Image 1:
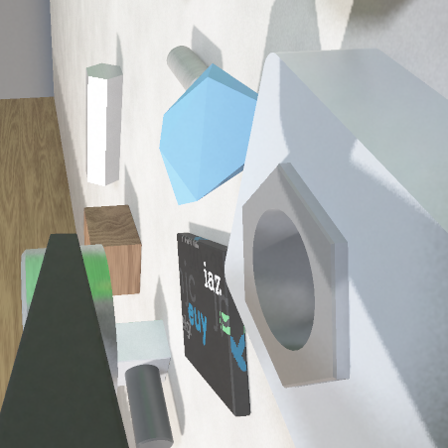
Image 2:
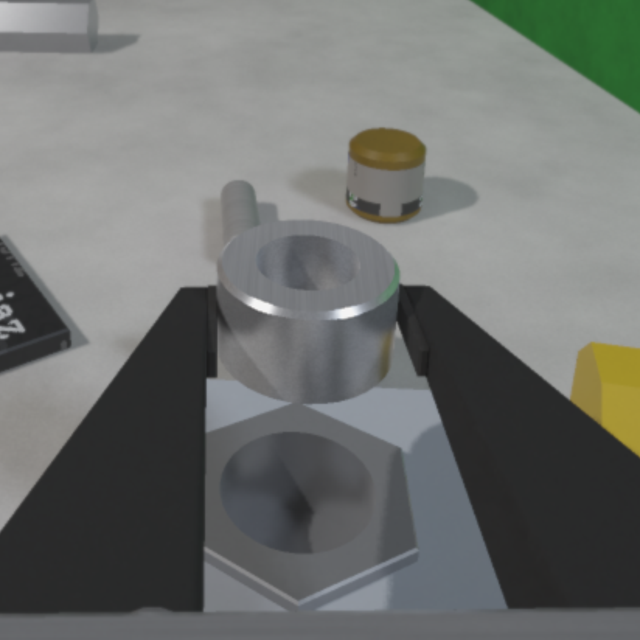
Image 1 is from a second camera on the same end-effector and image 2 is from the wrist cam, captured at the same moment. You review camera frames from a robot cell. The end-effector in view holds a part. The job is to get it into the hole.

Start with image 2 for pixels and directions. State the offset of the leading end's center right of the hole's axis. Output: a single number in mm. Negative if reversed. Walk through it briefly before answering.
Leading end at [304, 344], hole at [297, 487]
Gap along the axis ≈ 33.8 mm
Pushed straight in, it lands at [297, 518]
Its miss has a component of 1.3 px right
Scale that way ≈ 6.09 px/mm
Offset = 1.3 / 6.09 = 0.2 mm
Answer: 0.2
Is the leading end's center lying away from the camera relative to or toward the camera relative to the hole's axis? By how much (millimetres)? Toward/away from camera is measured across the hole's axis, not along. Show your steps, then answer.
Image 2: leading end at [304, 344], hole at [297, 487]
Image 1: leading end at [106, 318], hole at [279, 277]
Let g be the gap along the axis, d the offset away from image 2's camera, and s the offset to the right in image 2
s ≈ 0.2 mm
In image 2 it looks 19.4 mm out along the axis: 0.71 g + 0.71 d = 19.4
In image 1 it looks 4.8 mm across the axis (down is positive): -0.77 d - 0.64 s = 4.8
Solving: g = 33.7 mm, d = -6.4 mm
Answer: toward, 6.4 mm
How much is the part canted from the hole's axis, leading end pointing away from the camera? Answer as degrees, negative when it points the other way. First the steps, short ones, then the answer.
Leading end at [304, 344]
10 mm back along its center line: [306, 286]
If it were straight, that would be at [306, 286]
The difference has a component of 0.0 px toward the camera
At about 3.87 px/mm, that's 0.0 / 3.87 = 0.0 mm
Its back end leans asin(0.0 / 10) = 0° that way
Answer: 0
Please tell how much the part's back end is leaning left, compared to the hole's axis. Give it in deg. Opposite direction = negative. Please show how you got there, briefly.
Leading end at [304, 344]
10 mm back along its center line: [306, 286]
If it were straight, that would be at [306, 286]
The difference has a component of 0.0 px left
At about 6.99 px/mm, that's 0.0 / 6.99 = 0.0 mm
Its back end leans asin(0.0 / 10) = 0° that way
Answer: 0
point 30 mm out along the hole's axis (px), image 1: [122, 289]
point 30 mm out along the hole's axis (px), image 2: [303, 339]
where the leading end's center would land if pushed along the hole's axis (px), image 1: [293, 304]
